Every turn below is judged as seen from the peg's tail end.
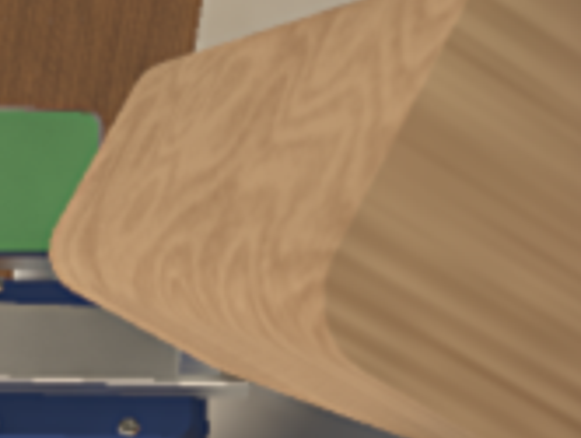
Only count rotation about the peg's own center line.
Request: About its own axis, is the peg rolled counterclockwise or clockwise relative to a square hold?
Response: Clockwise
